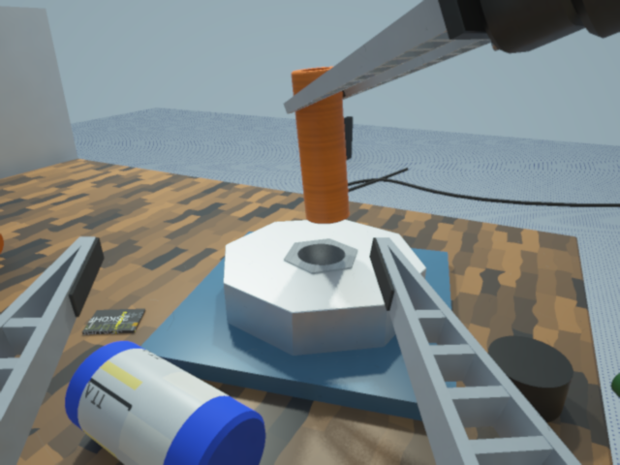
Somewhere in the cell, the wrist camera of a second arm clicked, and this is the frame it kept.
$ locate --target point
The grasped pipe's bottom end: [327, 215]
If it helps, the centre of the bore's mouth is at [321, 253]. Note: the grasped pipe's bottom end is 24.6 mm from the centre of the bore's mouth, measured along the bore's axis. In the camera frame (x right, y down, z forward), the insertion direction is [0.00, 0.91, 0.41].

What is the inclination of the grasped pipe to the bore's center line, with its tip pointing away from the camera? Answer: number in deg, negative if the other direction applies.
0
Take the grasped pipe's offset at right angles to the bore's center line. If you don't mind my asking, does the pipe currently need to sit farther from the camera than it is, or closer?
closer
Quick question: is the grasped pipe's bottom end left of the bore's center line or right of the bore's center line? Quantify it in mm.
3.7 mm right
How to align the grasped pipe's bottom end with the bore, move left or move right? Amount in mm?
3.7 mm left
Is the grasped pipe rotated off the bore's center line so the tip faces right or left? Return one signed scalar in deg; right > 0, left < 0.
5
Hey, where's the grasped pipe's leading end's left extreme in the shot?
[305, 217]
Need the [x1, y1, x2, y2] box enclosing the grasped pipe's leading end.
[306, 207, 349, 224]
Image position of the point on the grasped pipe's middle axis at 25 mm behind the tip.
[324, 177]
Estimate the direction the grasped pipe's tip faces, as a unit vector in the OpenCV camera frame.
[0.09, 0.91, 0.41]
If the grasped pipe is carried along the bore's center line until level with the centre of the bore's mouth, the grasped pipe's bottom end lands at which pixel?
[327, 250]
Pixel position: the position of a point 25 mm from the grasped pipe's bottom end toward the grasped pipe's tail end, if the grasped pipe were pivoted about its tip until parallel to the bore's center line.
[328, 177]
